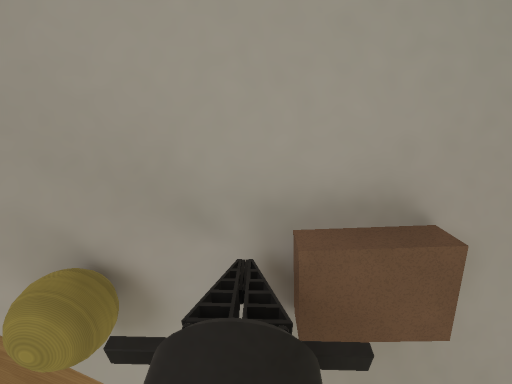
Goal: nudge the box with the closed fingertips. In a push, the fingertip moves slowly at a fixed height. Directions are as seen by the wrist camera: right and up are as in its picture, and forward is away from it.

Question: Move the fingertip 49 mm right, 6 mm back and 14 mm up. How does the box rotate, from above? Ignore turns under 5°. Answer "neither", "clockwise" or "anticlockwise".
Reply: clockwise

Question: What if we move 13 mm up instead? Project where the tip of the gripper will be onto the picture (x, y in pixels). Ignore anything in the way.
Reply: [245, 242]
